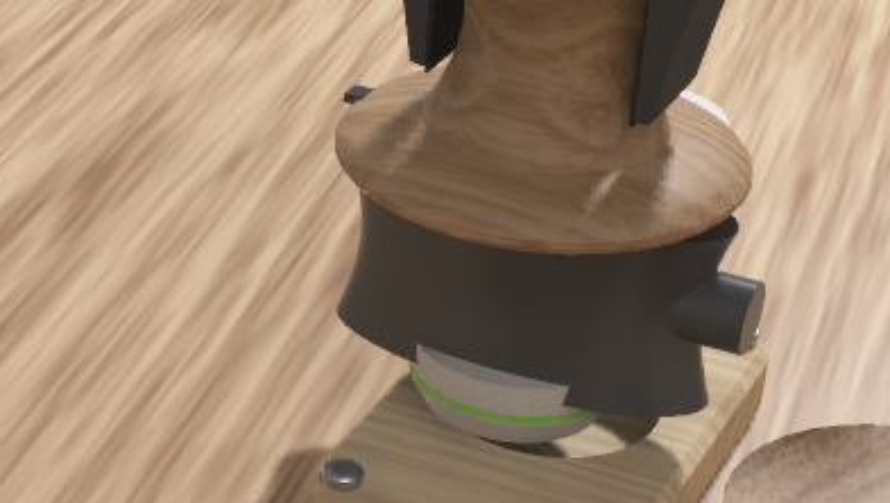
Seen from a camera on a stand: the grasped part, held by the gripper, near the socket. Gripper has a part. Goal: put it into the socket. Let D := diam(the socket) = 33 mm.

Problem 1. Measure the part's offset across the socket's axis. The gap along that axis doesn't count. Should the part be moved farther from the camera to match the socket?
Yes
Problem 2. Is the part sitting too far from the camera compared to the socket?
No
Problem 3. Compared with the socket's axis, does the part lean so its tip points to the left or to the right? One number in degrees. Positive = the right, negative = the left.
-0.5
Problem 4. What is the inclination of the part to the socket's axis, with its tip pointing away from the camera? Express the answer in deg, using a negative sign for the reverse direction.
-1.2
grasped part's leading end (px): (512, 396)
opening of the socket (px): (549, 397)
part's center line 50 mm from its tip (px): (551, 79)
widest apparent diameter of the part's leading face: 176 px
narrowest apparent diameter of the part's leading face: 87 px
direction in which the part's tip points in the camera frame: [-0.04, 0.83, 0.56]
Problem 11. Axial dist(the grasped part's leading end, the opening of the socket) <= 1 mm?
yes
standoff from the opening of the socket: 0 mm
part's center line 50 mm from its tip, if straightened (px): (547, 82)
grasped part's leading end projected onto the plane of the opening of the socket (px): (511, 399)
